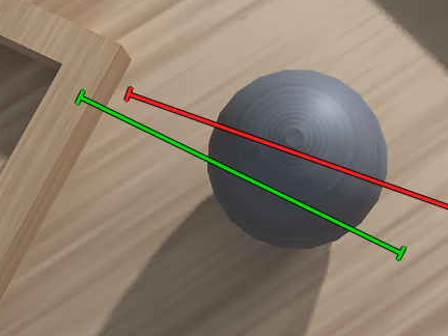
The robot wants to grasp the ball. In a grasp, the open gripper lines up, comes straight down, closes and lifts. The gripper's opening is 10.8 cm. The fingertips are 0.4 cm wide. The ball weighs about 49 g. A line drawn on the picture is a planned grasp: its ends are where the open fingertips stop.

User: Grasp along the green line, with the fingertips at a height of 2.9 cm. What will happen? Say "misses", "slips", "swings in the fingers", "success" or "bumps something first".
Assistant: success
